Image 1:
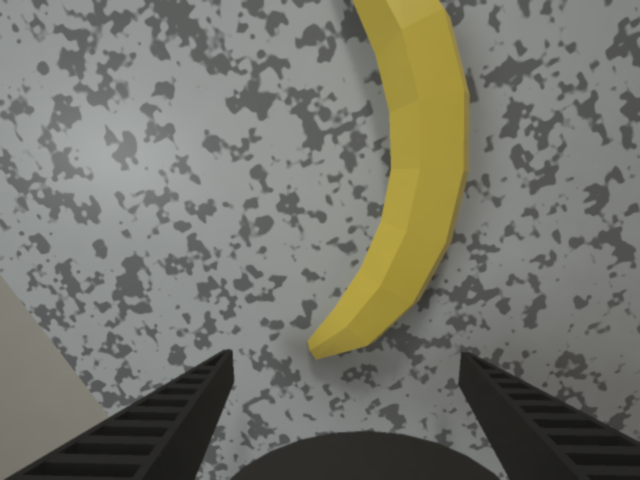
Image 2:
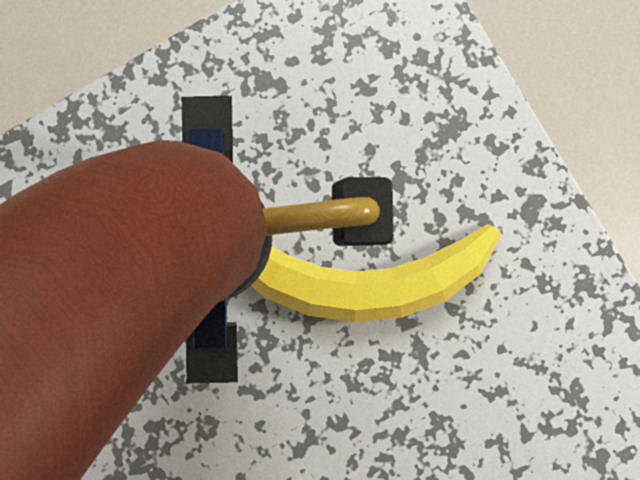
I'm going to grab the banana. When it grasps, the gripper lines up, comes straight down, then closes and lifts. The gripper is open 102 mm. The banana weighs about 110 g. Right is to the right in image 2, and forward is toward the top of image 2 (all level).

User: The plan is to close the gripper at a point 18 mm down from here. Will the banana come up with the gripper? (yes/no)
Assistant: no
